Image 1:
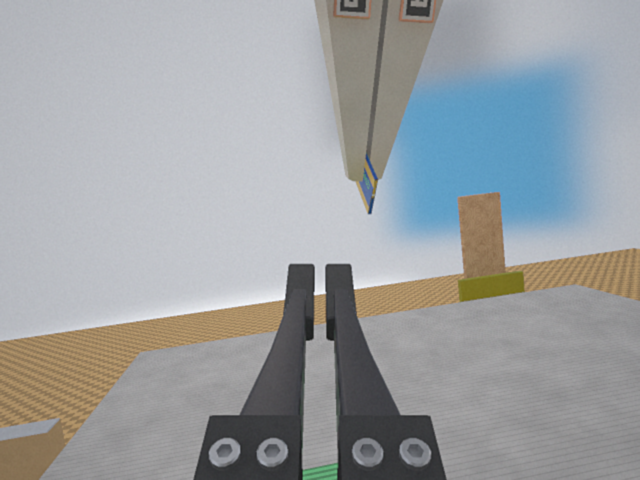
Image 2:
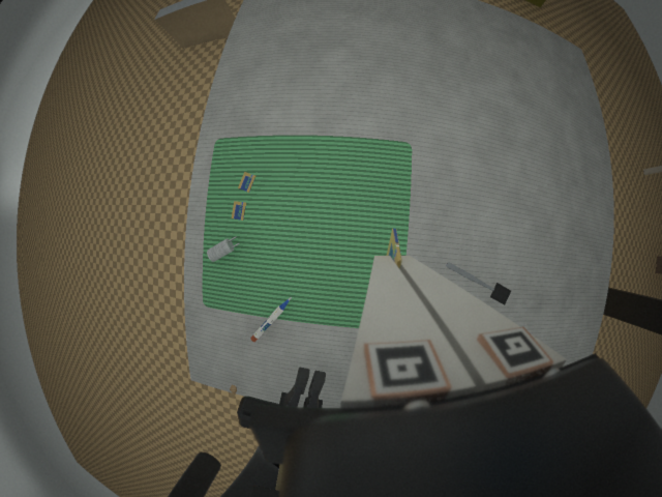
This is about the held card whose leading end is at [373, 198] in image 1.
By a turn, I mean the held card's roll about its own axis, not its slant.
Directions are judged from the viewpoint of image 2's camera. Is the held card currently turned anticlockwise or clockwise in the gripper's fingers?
clockwise
